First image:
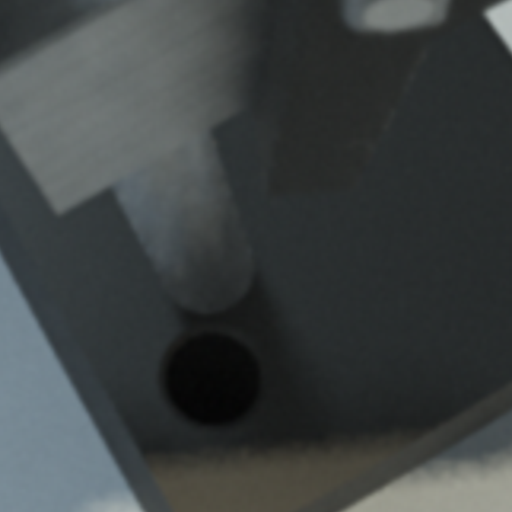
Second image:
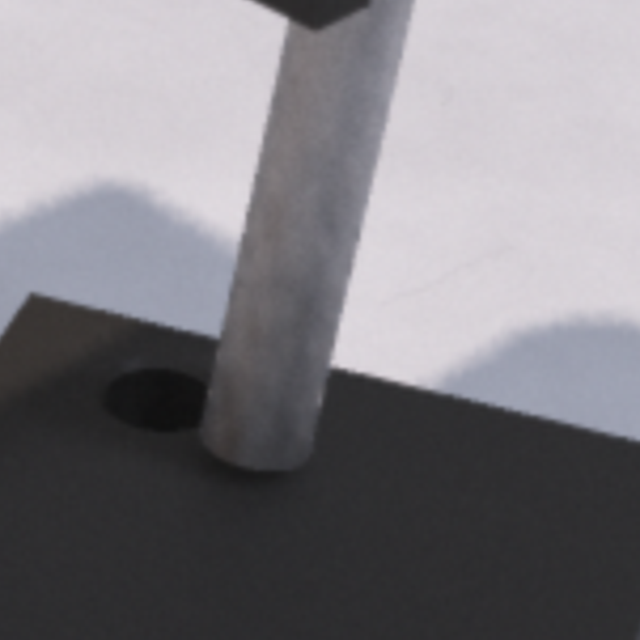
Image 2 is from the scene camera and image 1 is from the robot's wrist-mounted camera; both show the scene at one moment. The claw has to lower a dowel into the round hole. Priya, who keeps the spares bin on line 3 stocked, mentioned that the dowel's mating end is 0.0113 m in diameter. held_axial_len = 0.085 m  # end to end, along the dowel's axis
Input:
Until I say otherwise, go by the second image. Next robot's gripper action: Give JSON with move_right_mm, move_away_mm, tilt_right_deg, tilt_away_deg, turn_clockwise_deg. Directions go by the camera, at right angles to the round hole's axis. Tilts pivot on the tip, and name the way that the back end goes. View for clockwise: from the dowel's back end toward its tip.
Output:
{"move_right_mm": -10.0, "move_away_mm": 8.9, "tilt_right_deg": -6, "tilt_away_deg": -9, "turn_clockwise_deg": 0}
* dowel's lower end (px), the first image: (207, 268)
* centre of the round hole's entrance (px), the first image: (213, 377)
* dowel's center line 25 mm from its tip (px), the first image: (176, 196)
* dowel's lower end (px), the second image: (254, 443)
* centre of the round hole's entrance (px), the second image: (160, 393)
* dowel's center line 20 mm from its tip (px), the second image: (294, 266)
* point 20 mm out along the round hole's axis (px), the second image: (173, 230)
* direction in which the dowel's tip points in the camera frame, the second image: [-0.19, 0.89, 0.41]
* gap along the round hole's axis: 1.2 mm
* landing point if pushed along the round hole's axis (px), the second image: (253, 452)
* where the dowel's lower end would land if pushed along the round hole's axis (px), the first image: (207, 272)
